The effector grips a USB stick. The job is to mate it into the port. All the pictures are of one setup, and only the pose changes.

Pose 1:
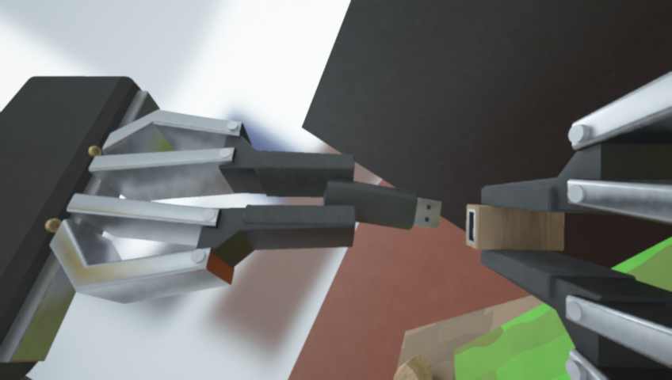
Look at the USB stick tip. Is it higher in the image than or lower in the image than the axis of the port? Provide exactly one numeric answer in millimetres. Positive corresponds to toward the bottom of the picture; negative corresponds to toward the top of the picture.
-4.7
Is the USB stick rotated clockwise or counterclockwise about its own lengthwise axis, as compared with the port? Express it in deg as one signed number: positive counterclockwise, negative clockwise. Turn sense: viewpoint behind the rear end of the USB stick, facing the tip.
+1
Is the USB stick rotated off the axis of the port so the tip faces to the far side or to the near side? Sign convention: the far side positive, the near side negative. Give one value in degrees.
+9
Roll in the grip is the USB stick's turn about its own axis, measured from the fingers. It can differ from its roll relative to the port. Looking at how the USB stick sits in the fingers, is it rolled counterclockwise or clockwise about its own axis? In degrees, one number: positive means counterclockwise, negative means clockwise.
-30
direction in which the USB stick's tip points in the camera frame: [0.98, 0.16, 0.12]
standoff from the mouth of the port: 13.0 mm

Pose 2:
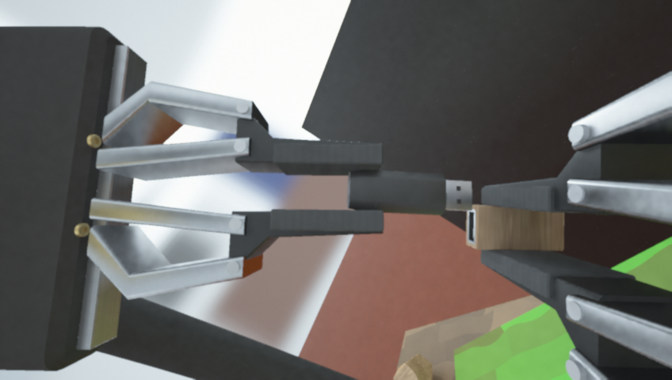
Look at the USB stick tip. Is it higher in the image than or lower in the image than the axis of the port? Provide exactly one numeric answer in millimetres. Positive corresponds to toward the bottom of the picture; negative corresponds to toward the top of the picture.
-12.6
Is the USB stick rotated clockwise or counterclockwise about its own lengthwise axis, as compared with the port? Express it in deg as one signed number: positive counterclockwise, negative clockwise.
+8
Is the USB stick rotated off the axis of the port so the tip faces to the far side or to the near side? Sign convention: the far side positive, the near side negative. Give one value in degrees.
+4
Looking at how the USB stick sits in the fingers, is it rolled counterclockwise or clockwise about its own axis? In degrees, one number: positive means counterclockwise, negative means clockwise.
0
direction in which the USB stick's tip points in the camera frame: [1.00, 0.05, 0.06]
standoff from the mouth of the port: 2.3 mm
